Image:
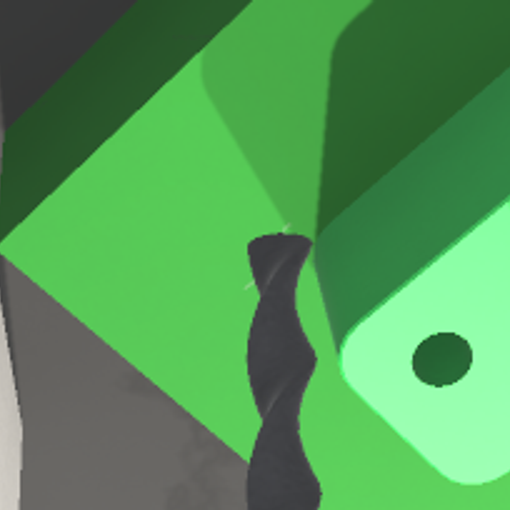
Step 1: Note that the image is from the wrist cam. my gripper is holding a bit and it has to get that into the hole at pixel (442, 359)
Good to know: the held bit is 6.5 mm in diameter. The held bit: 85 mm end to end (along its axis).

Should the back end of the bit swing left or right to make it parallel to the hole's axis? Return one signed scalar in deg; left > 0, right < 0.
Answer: -9
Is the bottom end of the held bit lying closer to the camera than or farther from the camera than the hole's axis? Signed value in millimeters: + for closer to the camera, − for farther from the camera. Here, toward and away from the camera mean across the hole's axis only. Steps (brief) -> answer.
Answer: Leading end at [280, 245], hole at [442, 359]
Gap along the axis ≈ 1.9 mm
Pushed straight in, it lands at [278, 236]
Its miss has a component of 166.1 px closer to the camera
Scale that way ≈ 8.63 px/mm
Offset = 166.1 / 8.63 = 19.2 mm
=> 19.2
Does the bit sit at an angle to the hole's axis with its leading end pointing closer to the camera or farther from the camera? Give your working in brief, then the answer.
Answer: If it were straight, the bit would be seen about 27° from end-on
It's seen about 39° from end-on
Its back end leans 39 - 27 = 12° farther from the camera, so its leading end points closer to the camera
=> closer
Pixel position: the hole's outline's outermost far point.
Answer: [449, 385]
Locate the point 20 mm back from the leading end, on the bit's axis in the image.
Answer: [282, 391]
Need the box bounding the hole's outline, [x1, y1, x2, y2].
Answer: [411, 332, 473, 386]
